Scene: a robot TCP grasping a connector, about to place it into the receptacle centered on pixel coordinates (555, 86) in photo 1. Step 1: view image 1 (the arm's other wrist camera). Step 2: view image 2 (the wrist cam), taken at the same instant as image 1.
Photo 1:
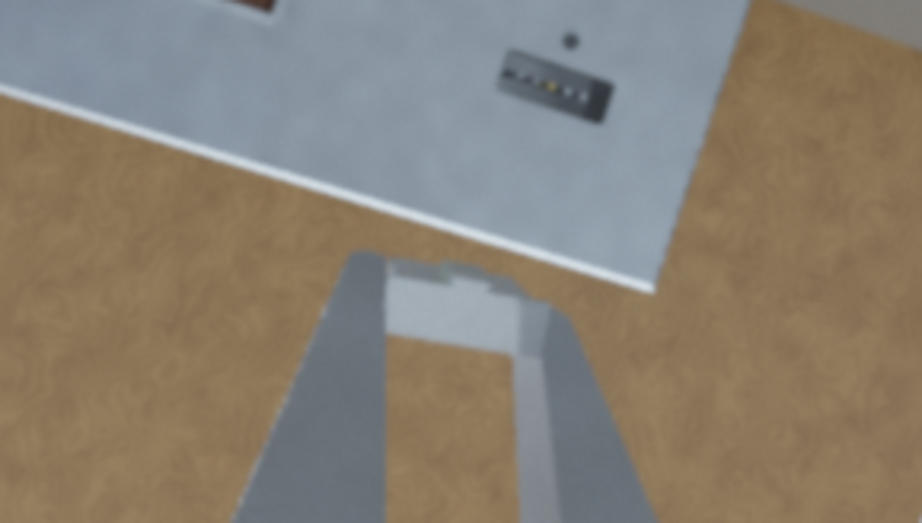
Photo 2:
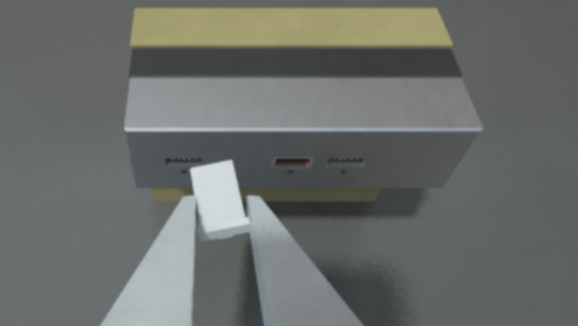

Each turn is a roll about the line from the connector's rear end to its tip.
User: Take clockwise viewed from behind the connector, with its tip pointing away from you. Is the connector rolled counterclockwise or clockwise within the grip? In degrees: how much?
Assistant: counterclockwise, 8 degrees
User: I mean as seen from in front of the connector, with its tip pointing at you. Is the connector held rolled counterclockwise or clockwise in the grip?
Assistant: clockwise
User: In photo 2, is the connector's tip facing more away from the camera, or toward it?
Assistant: away
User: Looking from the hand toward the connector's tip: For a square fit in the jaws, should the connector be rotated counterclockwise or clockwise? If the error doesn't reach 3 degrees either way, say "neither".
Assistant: clockwise
